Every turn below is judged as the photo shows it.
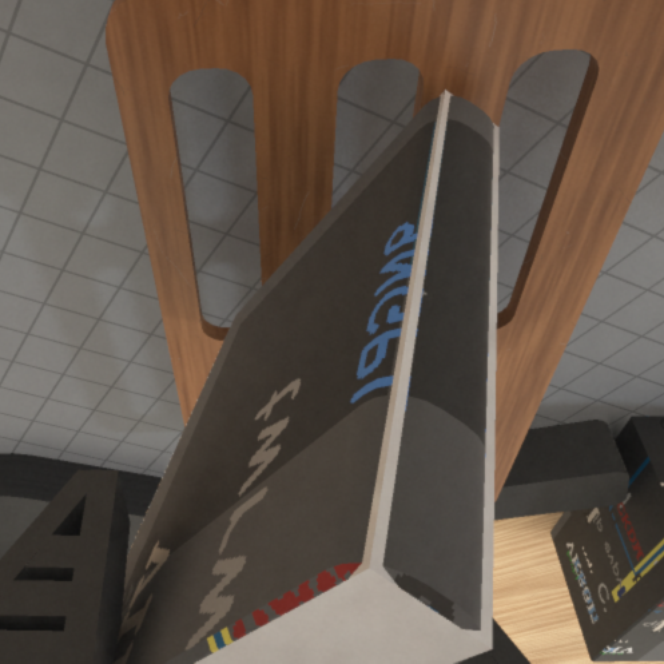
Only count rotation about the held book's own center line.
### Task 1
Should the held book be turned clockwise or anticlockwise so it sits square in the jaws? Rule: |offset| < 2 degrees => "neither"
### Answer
anticlockwise
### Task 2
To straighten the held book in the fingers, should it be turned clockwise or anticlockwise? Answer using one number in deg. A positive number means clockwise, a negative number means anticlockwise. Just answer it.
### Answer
-29.3
